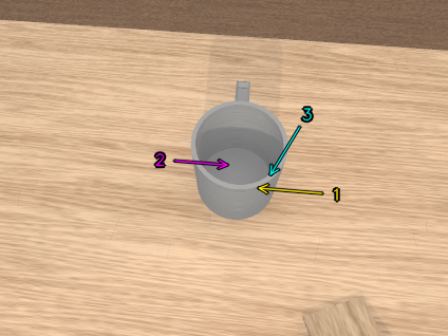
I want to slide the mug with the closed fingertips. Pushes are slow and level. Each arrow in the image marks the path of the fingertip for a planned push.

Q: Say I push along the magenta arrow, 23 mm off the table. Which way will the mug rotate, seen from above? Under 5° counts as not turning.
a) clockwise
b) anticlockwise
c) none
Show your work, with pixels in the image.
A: The push goes from (174, 160) to (227, 164).
In the image, it goes mostly right.
The center of mass is at (237, 160). Projected to the push's height, it's at (236, 166).
The push's line passes through the center of mass.
Pushing right, through the center of mass, slides it with almost no turn.
Answer: c
